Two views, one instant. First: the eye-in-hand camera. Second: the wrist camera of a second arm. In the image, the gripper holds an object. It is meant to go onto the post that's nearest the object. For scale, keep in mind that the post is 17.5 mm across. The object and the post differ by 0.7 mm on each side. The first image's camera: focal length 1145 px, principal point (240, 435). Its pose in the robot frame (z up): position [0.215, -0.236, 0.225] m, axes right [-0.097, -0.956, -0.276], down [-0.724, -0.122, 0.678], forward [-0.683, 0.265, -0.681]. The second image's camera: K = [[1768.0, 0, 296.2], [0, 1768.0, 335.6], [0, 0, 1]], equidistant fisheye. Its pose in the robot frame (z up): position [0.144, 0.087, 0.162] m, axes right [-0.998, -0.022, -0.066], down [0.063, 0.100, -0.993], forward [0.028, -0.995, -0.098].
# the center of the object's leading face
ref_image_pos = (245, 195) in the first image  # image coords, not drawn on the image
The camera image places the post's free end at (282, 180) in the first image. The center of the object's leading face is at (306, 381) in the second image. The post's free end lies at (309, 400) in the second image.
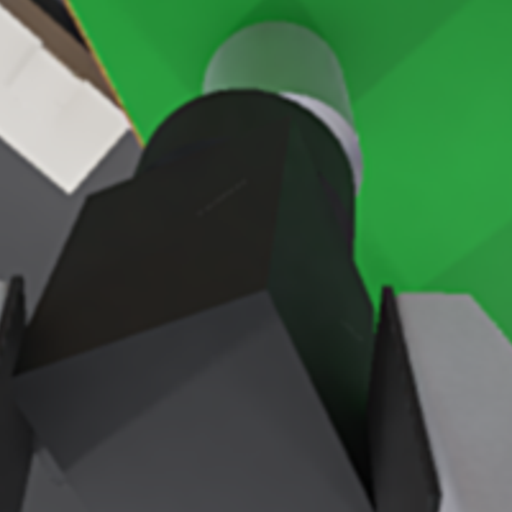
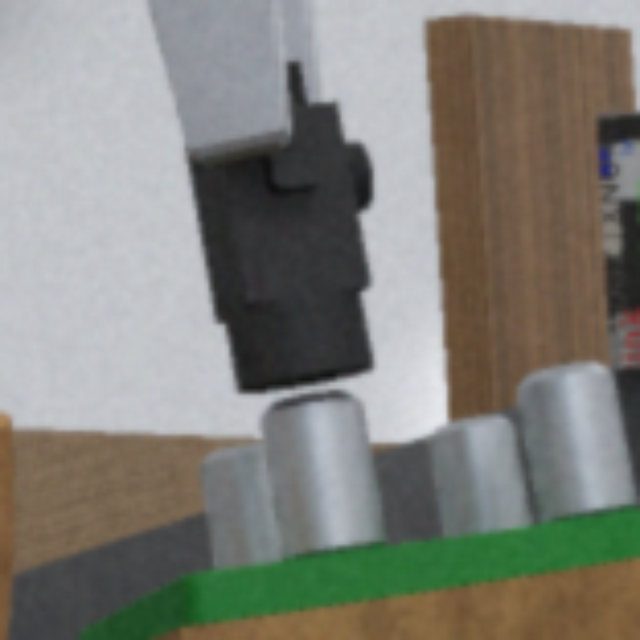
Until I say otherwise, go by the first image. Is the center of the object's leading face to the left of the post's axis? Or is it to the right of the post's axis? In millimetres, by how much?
Left, 4.0 mm
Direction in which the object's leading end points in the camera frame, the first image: [0.09, -0.60, 0.80]
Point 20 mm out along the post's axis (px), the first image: (291, 273)
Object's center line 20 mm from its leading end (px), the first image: (226, 289)
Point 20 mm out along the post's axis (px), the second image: (290, 284)
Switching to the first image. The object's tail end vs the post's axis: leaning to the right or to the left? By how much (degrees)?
Left, 6°
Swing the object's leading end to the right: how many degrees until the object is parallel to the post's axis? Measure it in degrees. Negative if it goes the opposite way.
-6
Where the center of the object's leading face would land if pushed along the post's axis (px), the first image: (245, 184)
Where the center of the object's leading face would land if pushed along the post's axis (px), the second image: (308, 396)
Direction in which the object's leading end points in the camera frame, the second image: [0.18, 0.98, -0.10]
